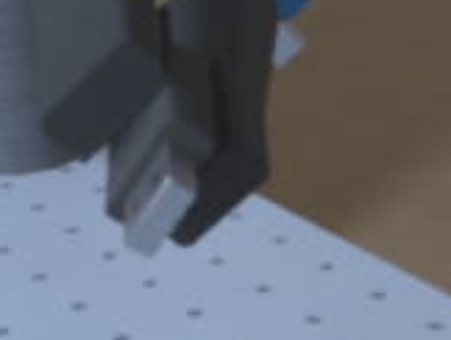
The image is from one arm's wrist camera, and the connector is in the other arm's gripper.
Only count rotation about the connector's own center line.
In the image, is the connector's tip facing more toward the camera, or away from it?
toward
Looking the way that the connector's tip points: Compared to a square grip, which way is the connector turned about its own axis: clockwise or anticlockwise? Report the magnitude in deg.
14 deg clockwise
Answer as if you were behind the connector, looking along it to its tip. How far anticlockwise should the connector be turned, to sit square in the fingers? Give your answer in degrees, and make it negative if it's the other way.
14
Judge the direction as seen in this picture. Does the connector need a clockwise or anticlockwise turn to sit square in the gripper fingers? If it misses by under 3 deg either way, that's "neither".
clockwise
